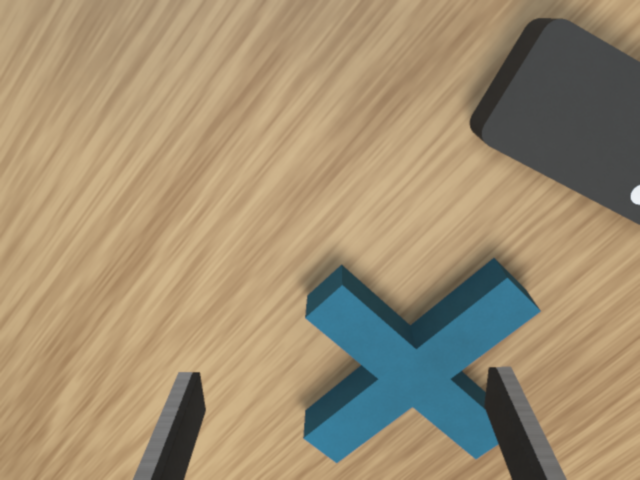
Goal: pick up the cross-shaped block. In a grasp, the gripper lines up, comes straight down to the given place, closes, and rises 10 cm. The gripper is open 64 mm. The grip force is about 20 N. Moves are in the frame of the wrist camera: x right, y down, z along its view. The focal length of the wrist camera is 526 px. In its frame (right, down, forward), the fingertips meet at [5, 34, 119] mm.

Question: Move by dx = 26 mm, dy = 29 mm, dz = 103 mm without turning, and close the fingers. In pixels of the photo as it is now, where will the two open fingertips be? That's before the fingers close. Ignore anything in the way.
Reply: [317, 389] and [469, 387]

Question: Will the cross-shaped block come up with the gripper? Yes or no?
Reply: No
